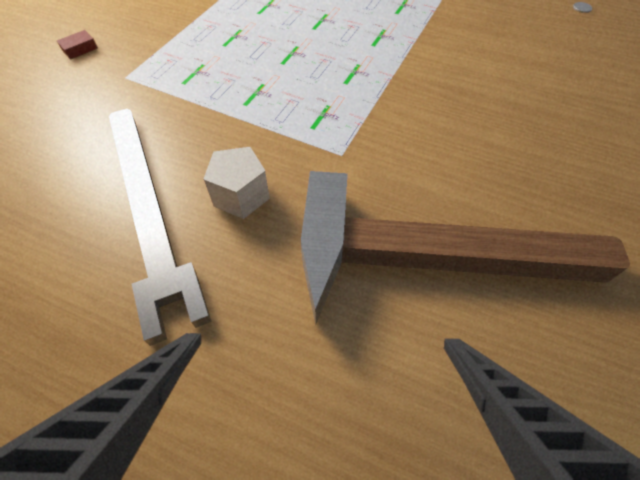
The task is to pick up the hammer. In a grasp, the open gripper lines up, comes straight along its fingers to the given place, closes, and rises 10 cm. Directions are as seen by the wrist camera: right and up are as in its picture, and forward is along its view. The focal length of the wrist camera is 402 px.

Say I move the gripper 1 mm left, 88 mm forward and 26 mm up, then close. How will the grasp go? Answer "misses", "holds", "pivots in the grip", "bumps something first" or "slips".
holds
